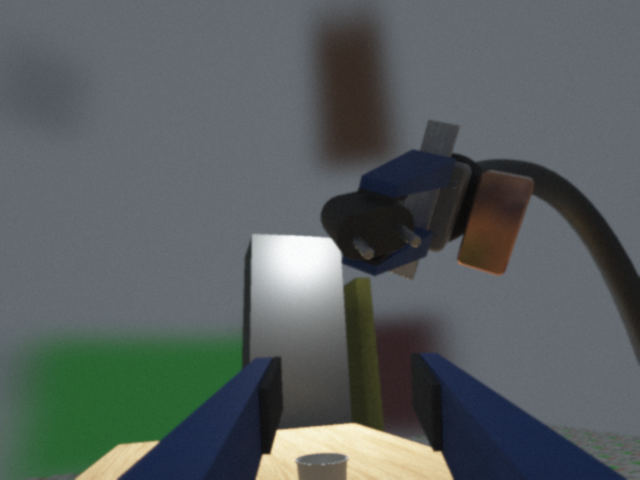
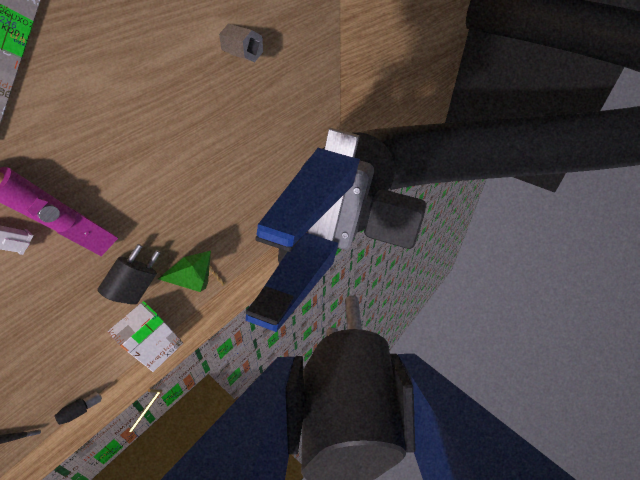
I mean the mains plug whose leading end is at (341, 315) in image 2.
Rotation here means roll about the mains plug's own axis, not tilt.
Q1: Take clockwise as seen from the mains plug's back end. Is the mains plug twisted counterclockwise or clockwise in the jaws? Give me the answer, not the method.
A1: Clockwise
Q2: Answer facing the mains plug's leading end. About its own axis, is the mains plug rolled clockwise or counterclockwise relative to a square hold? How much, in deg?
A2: 21° counterclockwise
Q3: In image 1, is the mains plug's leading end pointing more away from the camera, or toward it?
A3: Toward
